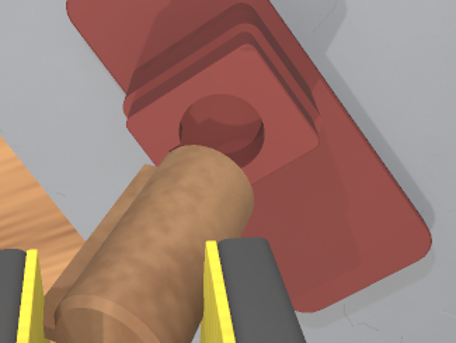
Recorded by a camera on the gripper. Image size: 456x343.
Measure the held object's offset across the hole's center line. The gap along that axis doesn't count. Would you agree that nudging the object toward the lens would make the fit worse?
Yes
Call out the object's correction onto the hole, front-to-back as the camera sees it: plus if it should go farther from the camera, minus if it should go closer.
+4 mm
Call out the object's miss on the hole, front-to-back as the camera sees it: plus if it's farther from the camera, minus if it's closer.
-4 mm
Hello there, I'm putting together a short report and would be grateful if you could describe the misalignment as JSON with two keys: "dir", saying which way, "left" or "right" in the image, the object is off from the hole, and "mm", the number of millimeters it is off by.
{"dir": "left", "mm": 3}
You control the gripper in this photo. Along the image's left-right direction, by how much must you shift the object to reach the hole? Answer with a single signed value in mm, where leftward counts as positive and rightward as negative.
-3 mm
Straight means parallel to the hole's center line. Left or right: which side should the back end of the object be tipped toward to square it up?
Right
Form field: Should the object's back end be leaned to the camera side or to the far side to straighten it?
The back end should be leaned 8° to the camera side.
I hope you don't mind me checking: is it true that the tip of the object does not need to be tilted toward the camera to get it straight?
Yes
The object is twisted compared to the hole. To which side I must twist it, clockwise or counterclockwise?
Counterclockwise
